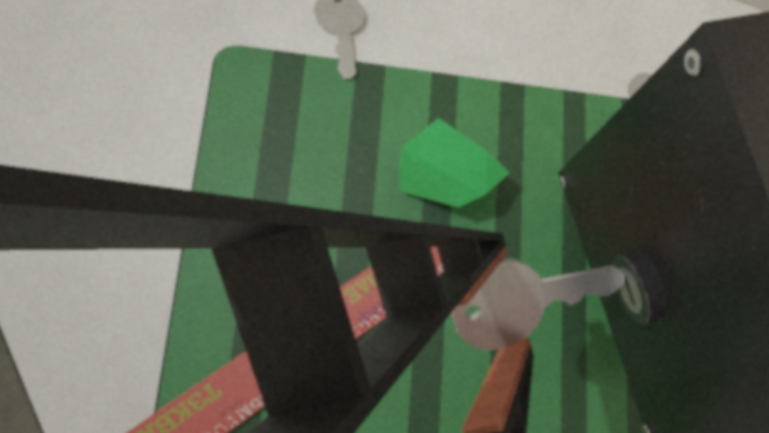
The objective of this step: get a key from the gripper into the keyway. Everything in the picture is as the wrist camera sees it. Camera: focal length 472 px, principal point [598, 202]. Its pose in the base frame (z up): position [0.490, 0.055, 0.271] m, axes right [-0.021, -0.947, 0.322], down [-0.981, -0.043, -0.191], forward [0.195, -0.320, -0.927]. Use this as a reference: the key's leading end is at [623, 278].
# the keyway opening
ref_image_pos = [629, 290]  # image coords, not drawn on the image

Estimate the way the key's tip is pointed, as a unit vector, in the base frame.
[0.18, -0.98, -0.12]

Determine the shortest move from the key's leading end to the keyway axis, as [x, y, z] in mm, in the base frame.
[-4.0, -1.4, -0.9]
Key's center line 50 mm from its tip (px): [456, 313]
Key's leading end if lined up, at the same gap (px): [626, 291]

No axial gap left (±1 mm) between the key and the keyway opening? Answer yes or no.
Yes
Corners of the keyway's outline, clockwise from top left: [622, 276], [625, 275], [635, 304], [632, 304]

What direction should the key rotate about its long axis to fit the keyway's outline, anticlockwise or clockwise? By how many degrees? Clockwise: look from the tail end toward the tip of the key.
Anticlockwise, 25°
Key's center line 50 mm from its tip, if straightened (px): [460, 340]
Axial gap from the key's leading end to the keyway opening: 1 mm

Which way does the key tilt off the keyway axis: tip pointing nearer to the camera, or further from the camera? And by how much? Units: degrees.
Further, 8°

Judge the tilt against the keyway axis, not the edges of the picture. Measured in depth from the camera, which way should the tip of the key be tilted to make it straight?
Toward the camera

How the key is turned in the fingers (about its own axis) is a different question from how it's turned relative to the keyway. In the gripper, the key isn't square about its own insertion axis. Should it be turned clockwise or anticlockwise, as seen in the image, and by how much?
anticlockwise, 11°

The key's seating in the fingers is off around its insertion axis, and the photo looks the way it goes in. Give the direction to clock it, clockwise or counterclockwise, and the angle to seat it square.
counterclockwise, 11°
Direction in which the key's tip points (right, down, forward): [0.88, -0.11, 0.46]

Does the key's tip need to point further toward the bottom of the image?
No

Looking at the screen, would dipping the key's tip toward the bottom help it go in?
No
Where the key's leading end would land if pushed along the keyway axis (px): [625, 277]
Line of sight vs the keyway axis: 69°
